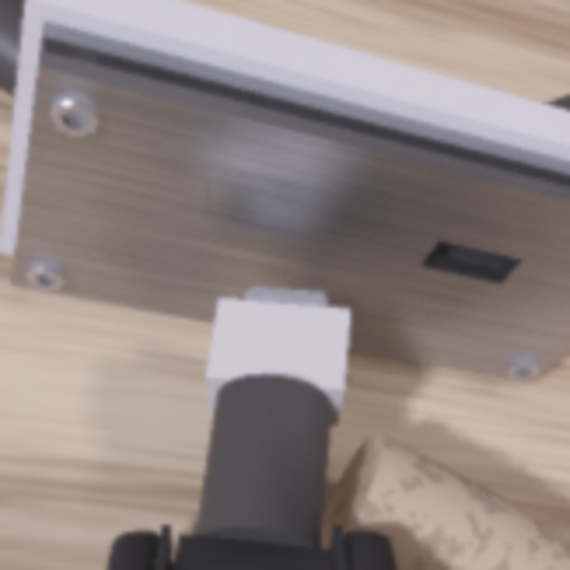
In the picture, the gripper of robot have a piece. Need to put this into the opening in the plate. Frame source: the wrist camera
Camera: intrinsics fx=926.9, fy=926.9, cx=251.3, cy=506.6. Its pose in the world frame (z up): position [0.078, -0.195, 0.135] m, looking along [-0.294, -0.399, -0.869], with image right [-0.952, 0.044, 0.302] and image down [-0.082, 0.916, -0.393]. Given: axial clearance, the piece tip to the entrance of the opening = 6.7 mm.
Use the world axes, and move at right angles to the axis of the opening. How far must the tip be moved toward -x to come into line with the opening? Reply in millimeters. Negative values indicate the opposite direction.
28.3
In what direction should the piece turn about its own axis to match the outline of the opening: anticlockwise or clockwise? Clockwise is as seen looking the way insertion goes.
clockwise
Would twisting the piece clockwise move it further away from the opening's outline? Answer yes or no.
No
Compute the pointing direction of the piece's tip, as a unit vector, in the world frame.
[-0.16, -0.99, 0.01]
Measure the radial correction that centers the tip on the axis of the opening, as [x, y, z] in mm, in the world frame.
[-28.3, 1.4, 9.1]
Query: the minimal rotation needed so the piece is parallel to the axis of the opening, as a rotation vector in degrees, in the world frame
[1, 0, 6]
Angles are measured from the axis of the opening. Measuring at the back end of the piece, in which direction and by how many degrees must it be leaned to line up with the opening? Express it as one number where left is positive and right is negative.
-6°
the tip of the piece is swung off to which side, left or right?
right
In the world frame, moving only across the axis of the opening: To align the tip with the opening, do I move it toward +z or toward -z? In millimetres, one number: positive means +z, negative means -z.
9.1
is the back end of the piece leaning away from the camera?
no
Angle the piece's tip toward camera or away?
toward
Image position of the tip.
(287, 297)
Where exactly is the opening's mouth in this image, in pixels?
(471, 263)
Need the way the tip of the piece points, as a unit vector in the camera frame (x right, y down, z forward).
[0.11, -0.90, 0.43]
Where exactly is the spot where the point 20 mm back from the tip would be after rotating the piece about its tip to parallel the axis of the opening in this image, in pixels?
(288, 406)
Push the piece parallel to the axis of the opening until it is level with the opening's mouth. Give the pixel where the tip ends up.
(286, 263)
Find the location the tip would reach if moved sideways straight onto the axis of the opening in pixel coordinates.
(475, 297)
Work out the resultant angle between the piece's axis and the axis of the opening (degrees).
6
